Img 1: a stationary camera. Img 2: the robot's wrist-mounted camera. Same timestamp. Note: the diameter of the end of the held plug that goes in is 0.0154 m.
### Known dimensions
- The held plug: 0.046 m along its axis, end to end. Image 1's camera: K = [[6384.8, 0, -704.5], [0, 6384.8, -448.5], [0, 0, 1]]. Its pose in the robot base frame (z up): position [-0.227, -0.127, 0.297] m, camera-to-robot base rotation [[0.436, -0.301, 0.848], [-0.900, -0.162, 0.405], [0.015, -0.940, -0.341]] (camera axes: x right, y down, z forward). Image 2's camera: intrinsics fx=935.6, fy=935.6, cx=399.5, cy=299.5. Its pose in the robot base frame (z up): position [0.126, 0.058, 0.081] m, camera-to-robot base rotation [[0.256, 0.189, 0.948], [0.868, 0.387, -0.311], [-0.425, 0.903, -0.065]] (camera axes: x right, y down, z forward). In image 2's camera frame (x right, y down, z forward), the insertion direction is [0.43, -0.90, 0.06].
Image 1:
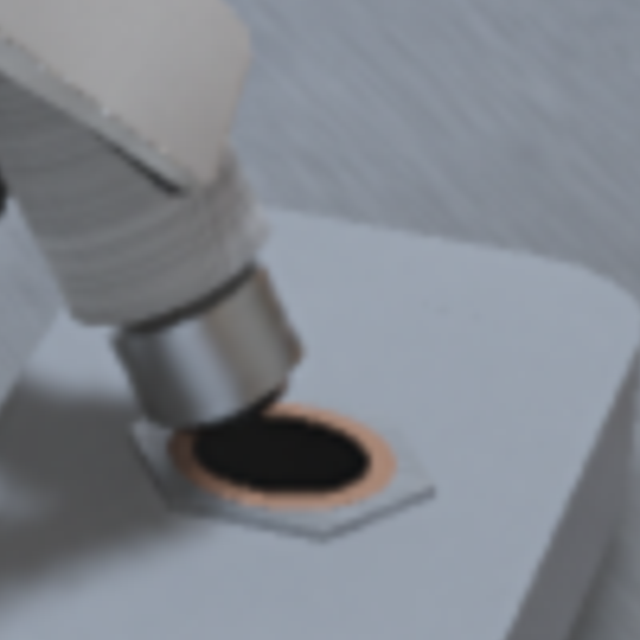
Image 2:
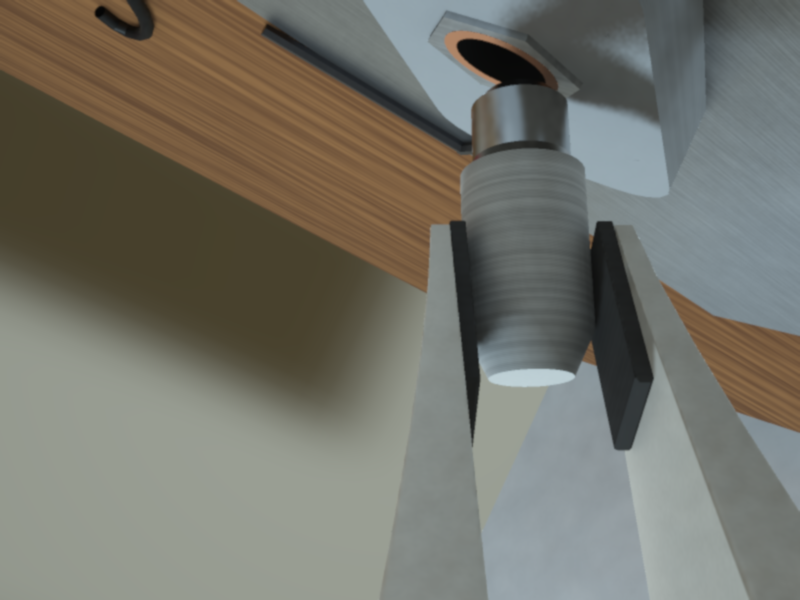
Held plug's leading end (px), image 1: (235, 403)
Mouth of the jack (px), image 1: (281, 455)
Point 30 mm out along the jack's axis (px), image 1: (304, 148)
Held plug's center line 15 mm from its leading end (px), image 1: (164, 258)
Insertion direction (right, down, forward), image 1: [-0.02, 0.94, 0.34]
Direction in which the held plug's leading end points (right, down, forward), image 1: [0.44, 0.88, 0.19]
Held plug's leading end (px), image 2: (518, 96)
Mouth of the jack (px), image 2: (500, 64)
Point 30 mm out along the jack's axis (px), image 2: (422, 230)
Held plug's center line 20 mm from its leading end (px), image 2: (523, 211)
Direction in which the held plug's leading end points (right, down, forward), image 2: [0.00, -0.96, 0.29]
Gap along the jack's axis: 4 mm
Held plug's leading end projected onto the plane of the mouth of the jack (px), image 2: (528, 75)
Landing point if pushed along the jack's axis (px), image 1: (232, 439)
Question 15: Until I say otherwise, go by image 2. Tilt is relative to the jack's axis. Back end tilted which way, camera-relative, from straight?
Toward the camera.
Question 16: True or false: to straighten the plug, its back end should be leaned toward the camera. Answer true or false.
false
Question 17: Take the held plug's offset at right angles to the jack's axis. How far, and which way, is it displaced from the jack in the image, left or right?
5 mm right
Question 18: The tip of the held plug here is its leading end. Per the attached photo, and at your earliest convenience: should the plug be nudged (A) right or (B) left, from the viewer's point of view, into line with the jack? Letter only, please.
B
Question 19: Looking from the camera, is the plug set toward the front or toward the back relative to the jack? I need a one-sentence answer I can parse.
It is set toward the front.
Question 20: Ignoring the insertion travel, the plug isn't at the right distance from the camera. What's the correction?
Move it farther from the camera.
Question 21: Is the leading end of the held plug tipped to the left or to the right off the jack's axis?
Left
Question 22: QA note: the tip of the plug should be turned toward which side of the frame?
Right
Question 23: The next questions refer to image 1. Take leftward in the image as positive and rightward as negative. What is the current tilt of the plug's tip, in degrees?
-28°
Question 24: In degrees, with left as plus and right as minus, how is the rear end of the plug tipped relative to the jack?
+28°
